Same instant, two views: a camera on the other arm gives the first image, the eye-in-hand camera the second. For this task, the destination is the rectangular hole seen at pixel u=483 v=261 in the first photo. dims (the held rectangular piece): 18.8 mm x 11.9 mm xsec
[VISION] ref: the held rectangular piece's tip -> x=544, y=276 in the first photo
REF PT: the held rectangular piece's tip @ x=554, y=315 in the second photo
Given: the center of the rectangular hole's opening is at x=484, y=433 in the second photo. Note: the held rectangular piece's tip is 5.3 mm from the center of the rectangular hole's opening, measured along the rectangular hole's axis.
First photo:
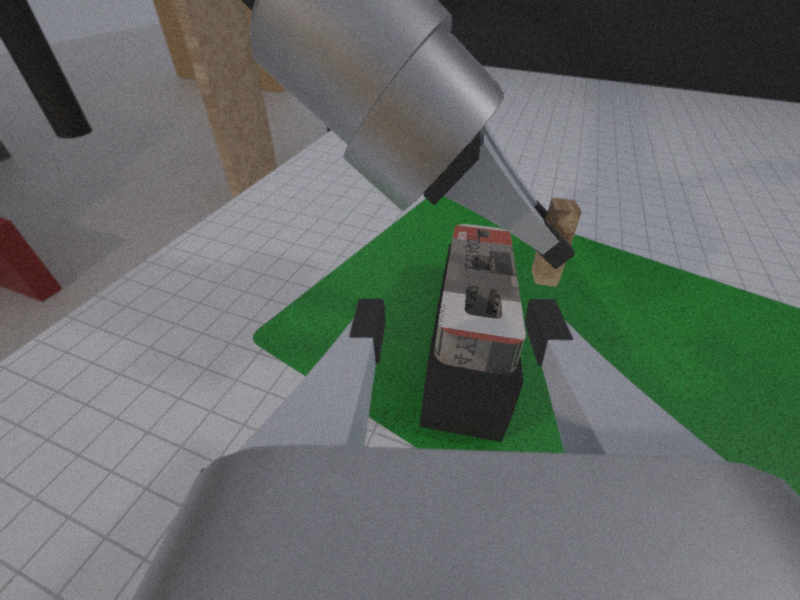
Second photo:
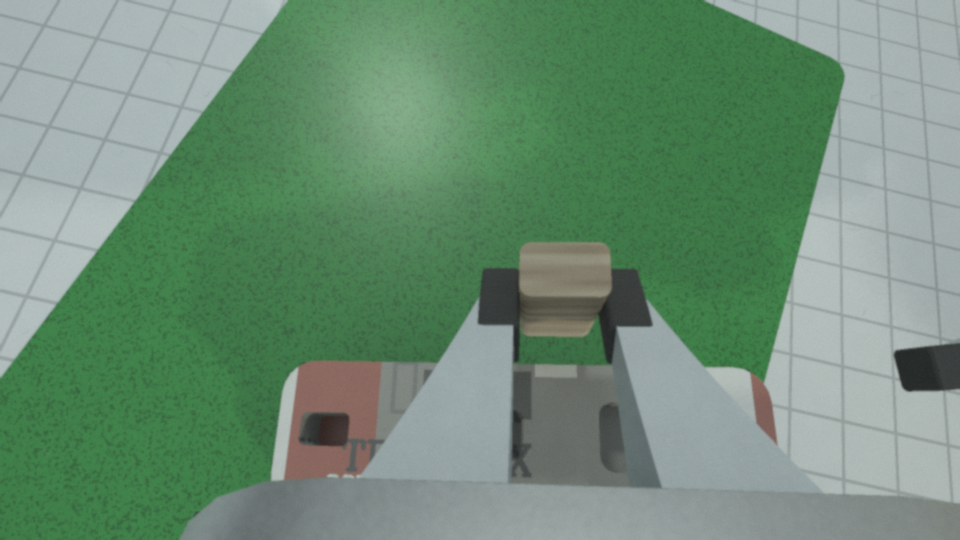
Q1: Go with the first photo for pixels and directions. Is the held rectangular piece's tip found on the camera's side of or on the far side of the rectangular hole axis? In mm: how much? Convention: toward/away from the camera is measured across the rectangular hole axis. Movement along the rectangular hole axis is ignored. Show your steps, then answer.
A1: Tip at x=544, y=276, rectangular hole at x=483, y=261
Gap along the axis ≈ 5.3 mm
Pushed straight in, it lands at x=541, y=285
Its miss has a component of 10.7 px towards the camera
Scale that way ≈ 0.79 px/mm
Offset = 10.7 / 0.79 = 13.5 mm
Answer: camera's side, 13.5 mm
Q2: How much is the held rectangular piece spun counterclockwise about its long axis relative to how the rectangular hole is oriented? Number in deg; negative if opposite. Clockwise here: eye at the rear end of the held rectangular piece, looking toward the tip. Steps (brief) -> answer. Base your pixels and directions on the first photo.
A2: Across its tip, its midline runs from x=533, y=275 to x=555, y=278
Matched to the rectangular hole, that would run from x=533, y=275 to x=555, y=278
So it's rolled about 0°
Answer: 0
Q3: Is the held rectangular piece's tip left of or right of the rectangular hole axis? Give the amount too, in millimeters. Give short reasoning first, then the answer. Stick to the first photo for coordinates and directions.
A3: Tip at x=544, y=276, rectangular hole at x=483, y=261
Gap along the axis ≈ 5.3 mm
Pushed straight in, it lands at x=541, y=285
Its miss has a component of 62.1 px right
Scale that way ≈ 1.81 px/mm
Offset = 62.1 / 1.81 = 34.3 mm
Answer: right, 34.3 mm
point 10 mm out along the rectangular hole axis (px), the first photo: x=486, y=246
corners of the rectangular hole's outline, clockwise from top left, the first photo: x=472, y=253, x=494, y=256, x=494, y=271, x=472, y=268
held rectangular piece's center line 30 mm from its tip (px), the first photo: x=560, y=224
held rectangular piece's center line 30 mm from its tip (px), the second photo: x=561, y=283
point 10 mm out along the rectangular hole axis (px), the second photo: x=482, y=431
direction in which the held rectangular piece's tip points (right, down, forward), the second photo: [0.07, 0.32, 0.95]
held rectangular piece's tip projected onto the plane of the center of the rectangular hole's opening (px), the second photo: x=553, y=319
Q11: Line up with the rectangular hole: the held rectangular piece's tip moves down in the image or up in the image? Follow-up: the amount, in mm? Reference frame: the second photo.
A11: down, 31.1 mm
